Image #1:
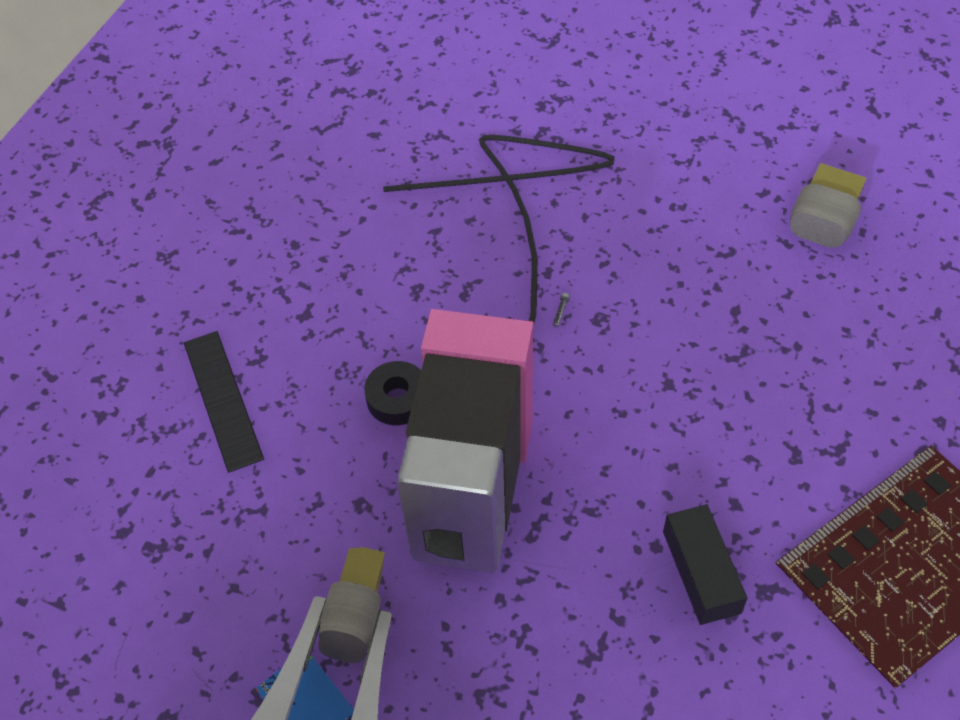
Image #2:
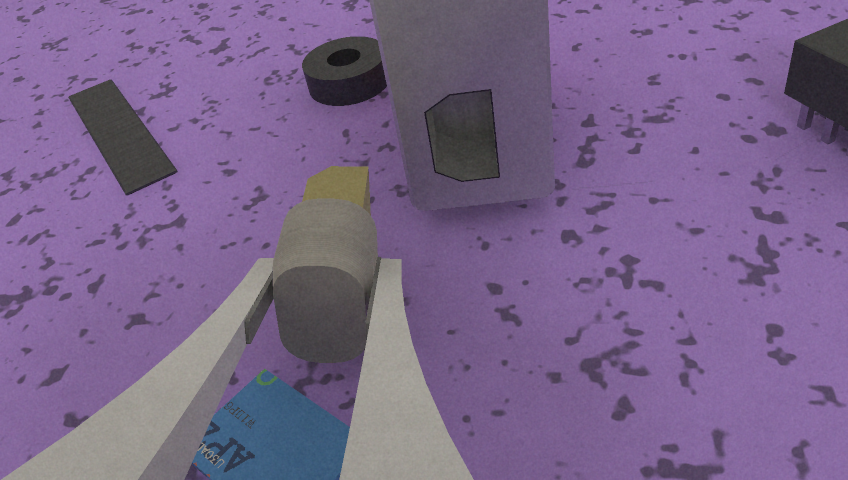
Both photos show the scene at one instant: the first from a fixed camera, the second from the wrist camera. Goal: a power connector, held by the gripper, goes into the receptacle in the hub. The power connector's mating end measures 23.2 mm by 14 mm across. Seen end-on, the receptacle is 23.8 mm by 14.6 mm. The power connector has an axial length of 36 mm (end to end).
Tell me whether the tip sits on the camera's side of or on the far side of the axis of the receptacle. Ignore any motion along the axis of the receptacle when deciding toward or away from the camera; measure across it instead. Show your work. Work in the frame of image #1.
Image #1: tip at [365, 561], receptacle at [443, 543]
Image #2: tip at [340, 207], receptacle at [462, 139]
Let g be the gap along the axis, d the offset away from image #1's camera, and s the offset to the right in image #1
s ≈ -27.8 mm
In image #1 it looks 13.1 mm out along the axis: 0.91 g + 0.42 d + 0.01 s = 13.1
In image #2 it looks 13.8 mm out along the axis: 0.57 g + 0.81 d + 0.1 s = 13.8
Solving: g = 7.8 mm, d = 15.0 mm
So: Far side
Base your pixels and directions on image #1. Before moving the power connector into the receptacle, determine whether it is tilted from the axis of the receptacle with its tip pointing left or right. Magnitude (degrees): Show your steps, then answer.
Tip at [365, 561]
30 mm back along its center line: [346, 631]
If it were straight, that would be at [347, 633]
The difference has a component of 1.5 px left
At about 2.66 px/mm, that's 1.5 / 2.66 = 0.6 mm
Its tail end leans asin(0.6 / 30) = 1° that way, so its tip points right
So: Right, 1°
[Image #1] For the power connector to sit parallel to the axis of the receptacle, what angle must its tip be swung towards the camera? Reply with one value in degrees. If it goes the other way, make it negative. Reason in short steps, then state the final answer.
Tip at [365, 561]
30 mm back along its center line: [346, 631]
If it were straight, that would be at [347, 633]
The difference has a component of 1.8 px towards the camera
At about 0.92 px/mm, that's 1.8 / 0.92 = 2.0 mm
Its tail end leans asin(2.0 / 30) = 4° that way, so its tip points away from the camera
So: +4
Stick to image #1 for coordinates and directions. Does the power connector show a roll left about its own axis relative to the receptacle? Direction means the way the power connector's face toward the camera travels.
No
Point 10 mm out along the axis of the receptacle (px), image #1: [438, 567]
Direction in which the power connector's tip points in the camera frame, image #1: [0.19, -0.77, 0.61]
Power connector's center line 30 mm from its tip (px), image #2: [325, 294]
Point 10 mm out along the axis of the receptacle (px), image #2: [464, 165]
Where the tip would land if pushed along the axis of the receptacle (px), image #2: [343, 185]
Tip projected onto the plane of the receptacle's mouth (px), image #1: [370, 542]
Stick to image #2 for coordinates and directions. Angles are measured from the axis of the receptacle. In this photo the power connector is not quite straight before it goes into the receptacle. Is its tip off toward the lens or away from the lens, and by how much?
Away from the lens, 4°
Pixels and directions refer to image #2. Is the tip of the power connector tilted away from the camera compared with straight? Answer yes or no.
yes
